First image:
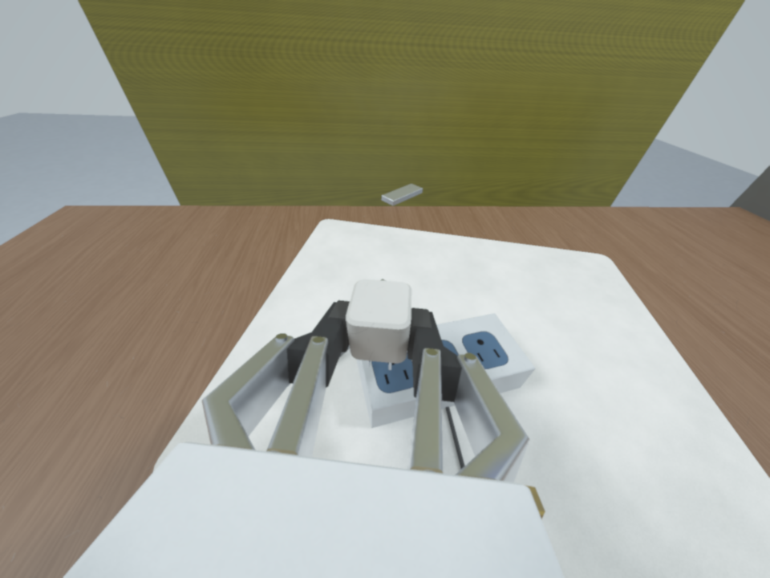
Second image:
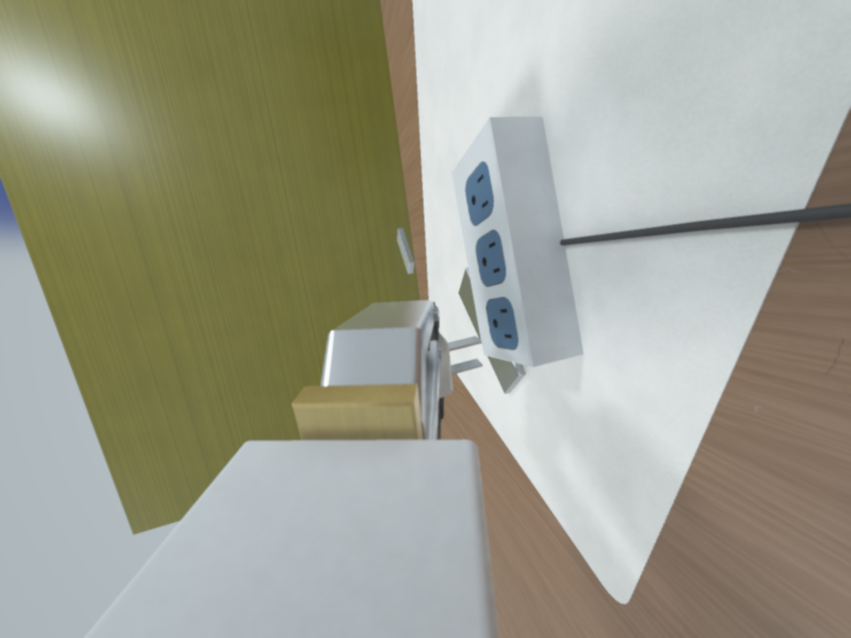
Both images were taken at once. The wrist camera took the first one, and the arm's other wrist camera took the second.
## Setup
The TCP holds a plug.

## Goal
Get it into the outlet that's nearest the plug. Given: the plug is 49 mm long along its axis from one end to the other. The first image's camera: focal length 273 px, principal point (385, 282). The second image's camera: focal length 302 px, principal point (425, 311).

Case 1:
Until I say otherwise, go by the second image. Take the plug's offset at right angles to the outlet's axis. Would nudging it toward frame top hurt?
No
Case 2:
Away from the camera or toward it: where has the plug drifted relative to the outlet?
Away from it
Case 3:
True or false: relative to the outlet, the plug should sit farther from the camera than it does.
False
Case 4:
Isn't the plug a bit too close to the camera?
No
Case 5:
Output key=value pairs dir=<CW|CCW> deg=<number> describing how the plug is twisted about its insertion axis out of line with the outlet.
dir=CW deg=20.7
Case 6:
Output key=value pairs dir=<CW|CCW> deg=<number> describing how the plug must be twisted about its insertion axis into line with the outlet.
dir=CCW deg=20.7
